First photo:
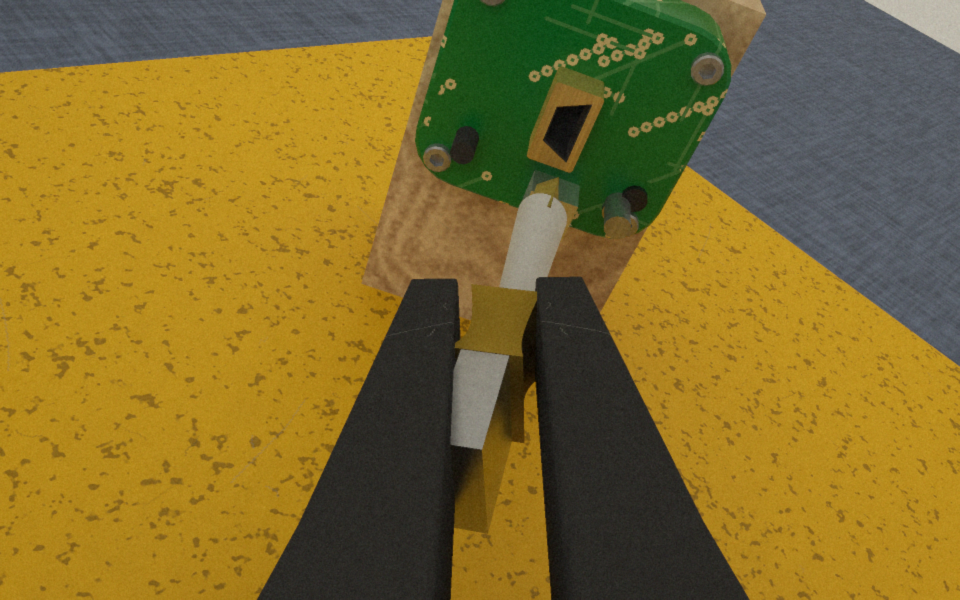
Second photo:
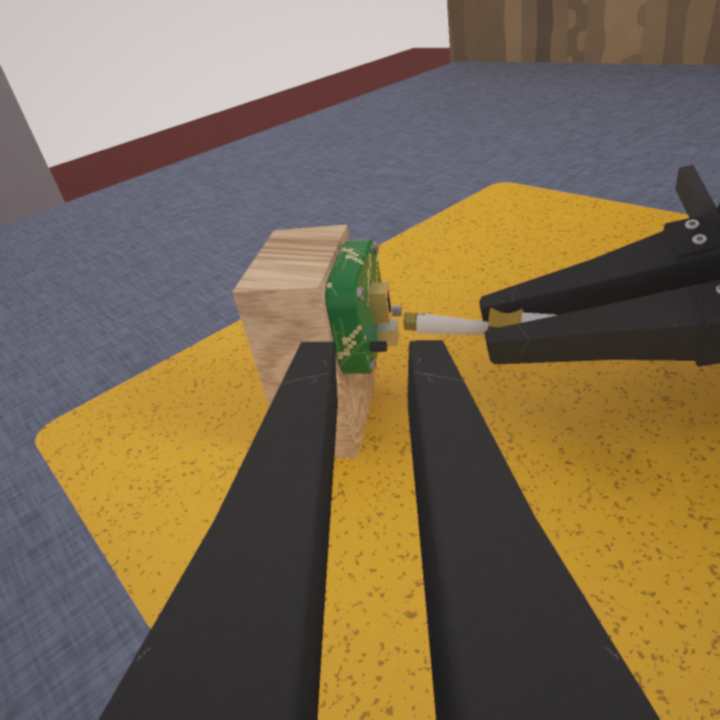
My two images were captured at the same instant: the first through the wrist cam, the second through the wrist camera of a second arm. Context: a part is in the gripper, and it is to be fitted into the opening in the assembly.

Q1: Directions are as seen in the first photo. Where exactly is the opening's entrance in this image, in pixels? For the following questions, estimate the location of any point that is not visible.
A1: (564, 129)
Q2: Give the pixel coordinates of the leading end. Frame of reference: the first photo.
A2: (547, 197)
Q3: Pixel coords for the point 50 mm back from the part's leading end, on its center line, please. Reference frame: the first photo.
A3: (483, 411)
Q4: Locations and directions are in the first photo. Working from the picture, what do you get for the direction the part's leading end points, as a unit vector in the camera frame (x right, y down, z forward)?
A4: [0.23, -0.65, 0.73]
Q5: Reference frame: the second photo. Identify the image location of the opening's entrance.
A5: (389, 302)
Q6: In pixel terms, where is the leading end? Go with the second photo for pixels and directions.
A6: (404, 322)
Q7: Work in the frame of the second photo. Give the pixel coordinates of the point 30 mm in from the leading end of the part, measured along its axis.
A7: (476, 327)
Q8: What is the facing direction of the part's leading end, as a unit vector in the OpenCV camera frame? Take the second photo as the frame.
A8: [-0.97, -0.09, 0.24]
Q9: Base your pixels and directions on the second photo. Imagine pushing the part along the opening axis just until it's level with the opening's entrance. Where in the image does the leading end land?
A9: (392, 322)
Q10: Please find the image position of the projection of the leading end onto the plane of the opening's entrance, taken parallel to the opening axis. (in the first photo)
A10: (549, 183)
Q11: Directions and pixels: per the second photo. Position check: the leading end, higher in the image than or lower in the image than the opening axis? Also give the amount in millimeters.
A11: Lower, 8 mm
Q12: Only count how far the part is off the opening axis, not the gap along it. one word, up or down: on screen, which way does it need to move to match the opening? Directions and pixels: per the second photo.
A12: up
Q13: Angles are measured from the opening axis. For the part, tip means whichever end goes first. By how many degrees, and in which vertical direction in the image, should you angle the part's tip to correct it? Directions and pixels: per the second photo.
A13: 6° down
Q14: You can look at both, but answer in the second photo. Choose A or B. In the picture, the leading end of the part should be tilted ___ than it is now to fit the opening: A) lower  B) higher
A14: A
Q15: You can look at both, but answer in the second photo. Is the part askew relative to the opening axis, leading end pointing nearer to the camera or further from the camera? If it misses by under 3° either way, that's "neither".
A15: neither
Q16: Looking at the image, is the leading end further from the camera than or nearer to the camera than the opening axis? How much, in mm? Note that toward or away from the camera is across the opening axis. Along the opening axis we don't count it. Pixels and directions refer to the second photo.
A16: Further, 7 mm
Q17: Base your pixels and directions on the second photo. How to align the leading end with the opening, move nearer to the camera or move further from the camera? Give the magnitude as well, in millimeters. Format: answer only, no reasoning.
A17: Nearer, 7 mm
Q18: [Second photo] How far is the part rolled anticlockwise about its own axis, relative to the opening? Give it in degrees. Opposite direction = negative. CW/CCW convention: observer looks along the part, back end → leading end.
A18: 20
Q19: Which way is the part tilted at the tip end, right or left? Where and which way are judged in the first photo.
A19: Right
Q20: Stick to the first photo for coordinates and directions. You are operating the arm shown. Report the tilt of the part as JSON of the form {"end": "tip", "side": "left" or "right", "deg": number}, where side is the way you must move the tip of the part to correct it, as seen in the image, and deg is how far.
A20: {"end": "tip", "side": "left", "deg": 5}
